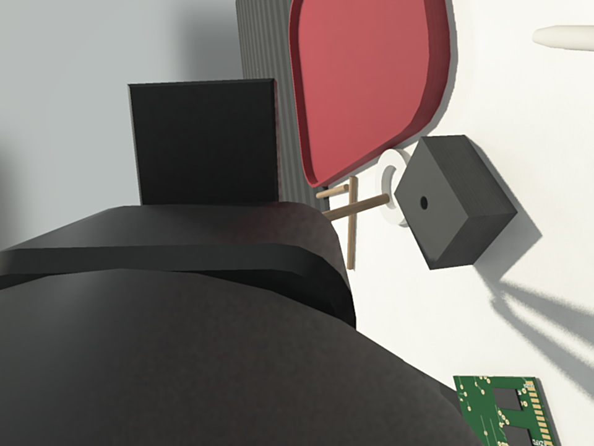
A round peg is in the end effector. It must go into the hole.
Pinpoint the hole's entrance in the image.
[423, 203]

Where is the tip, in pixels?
[386, 198]

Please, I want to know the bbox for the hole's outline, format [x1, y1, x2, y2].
[420, 196, 427, 210]

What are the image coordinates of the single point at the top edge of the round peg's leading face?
[385, 192]

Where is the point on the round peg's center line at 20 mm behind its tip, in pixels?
[352, 208]

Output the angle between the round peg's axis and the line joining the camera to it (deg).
57

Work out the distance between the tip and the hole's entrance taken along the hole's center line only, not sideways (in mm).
1.9

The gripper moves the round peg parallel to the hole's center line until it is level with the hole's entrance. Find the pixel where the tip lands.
[390, 197]

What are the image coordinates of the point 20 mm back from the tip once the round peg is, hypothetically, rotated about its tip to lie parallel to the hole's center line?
[348, 201]

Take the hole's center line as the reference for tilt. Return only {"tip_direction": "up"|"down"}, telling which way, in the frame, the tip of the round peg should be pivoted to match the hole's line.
{"tip_direction": "down"}

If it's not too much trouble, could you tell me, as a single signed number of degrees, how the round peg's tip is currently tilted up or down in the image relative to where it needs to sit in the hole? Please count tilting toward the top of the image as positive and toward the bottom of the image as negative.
+11°

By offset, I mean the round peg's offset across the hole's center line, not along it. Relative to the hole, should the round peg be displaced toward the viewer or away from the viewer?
Toward the viewer

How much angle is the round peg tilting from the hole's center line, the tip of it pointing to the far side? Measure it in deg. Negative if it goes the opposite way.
8

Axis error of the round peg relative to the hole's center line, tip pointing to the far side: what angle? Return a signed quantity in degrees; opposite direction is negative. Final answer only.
8
